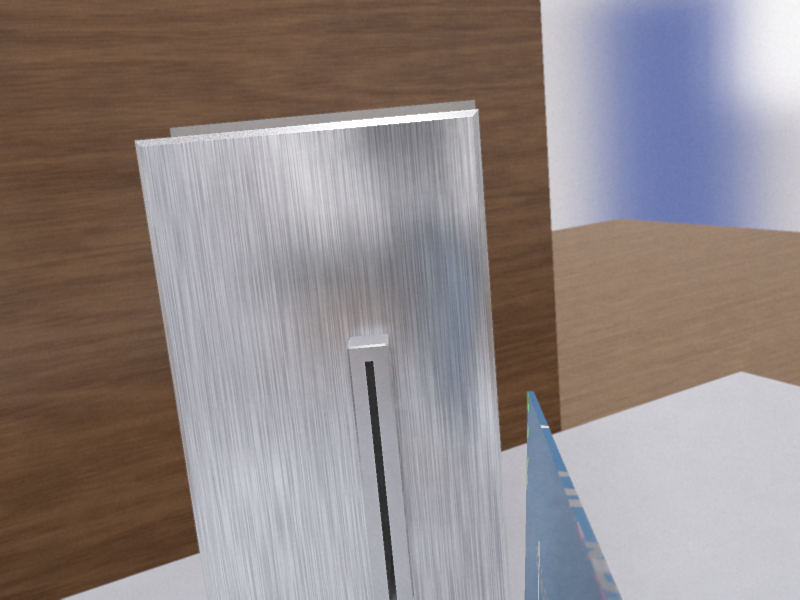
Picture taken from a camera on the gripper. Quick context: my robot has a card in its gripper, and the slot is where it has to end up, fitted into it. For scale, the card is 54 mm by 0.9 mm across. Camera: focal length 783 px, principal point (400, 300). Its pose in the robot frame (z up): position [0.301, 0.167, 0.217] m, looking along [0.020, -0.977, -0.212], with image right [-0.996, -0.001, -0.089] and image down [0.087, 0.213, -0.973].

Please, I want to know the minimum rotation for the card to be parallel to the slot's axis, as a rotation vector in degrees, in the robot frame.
[-11, 0, 5]
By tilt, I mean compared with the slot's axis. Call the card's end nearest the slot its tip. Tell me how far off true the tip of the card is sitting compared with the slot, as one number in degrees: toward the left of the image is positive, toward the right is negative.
-5°
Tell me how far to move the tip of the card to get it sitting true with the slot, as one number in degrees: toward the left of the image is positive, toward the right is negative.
5°
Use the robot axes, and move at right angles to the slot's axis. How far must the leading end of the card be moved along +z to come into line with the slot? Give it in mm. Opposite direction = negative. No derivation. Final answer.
-3.9
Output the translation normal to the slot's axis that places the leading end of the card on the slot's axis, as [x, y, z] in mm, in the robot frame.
[24.2, 0.0, -3.9]
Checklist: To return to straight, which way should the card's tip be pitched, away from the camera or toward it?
The tip should be pitched 11° toward the camera.
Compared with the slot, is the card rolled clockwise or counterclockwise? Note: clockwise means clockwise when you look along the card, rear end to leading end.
Clockwise
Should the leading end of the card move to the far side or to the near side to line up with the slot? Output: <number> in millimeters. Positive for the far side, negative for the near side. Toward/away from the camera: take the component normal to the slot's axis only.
3.3
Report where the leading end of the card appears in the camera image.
(527, 563)
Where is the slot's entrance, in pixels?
(381, 488)
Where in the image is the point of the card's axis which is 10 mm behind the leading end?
(531, 588)
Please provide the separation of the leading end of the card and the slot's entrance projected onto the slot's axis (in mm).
38.8
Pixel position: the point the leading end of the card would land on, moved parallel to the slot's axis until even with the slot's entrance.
(497, 460)
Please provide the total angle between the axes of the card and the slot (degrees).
12
